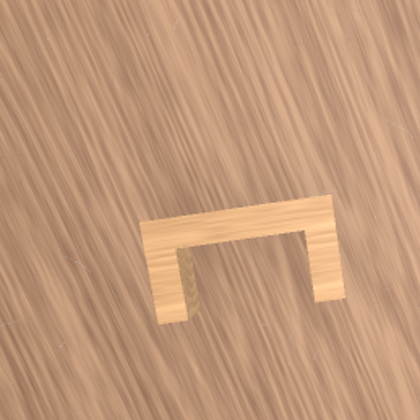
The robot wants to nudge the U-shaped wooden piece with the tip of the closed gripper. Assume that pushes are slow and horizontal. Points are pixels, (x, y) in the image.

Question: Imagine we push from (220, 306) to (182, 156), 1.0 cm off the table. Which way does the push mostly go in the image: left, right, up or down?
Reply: up

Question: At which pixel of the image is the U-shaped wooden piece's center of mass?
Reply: (244, 244)

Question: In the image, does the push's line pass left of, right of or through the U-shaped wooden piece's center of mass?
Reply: Left of it

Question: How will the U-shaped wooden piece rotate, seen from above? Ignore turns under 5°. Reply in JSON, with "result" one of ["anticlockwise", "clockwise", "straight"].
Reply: {"result": "clockwise"}
